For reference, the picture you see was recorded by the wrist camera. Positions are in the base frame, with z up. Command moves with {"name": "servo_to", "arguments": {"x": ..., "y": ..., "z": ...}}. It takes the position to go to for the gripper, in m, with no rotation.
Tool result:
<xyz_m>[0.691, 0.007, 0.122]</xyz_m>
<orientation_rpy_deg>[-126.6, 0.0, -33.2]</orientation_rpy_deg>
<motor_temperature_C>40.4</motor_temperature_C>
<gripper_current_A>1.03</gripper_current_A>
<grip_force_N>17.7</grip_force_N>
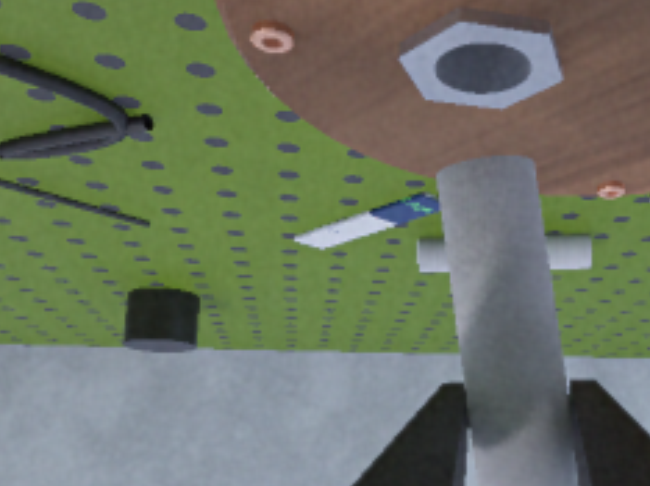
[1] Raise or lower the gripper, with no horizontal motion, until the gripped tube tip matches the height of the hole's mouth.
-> {"name": "servo_to", "arguments": {"x": 0.691, "y": 0.007, "z": 0.105}}
